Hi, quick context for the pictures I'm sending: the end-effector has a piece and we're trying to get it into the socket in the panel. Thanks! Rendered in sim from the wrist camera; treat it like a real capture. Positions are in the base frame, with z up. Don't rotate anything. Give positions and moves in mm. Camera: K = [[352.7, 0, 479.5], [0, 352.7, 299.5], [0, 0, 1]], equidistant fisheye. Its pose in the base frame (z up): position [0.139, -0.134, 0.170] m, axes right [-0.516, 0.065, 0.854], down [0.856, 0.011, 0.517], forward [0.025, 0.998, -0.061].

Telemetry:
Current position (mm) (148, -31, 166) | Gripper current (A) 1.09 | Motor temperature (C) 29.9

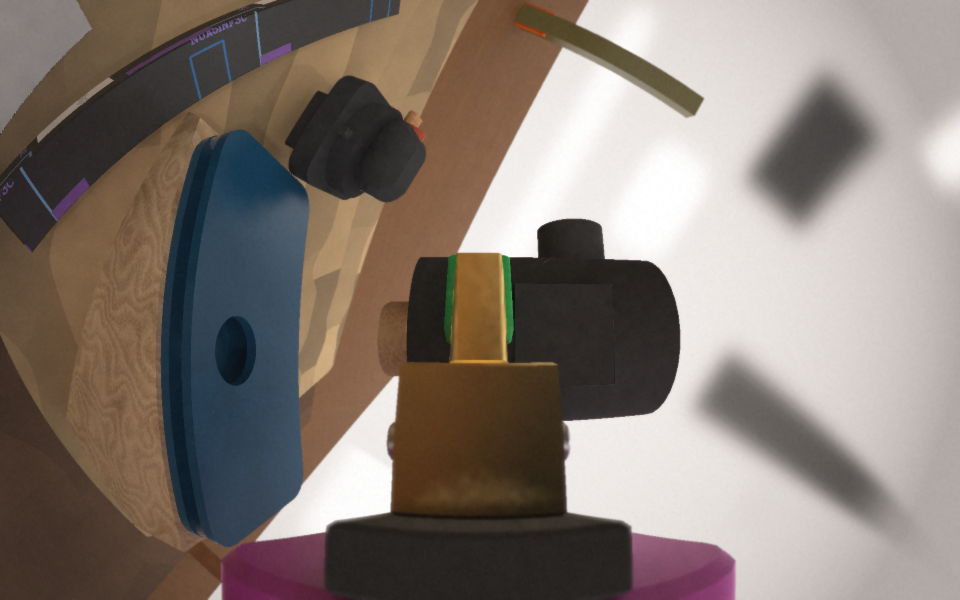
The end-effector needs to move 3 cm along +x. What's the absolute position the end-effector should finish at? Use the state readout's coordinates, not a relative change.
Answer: (178, -31, 166)
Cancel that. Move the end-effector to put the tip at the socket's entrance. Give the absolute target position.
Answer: (180, -38, 123)
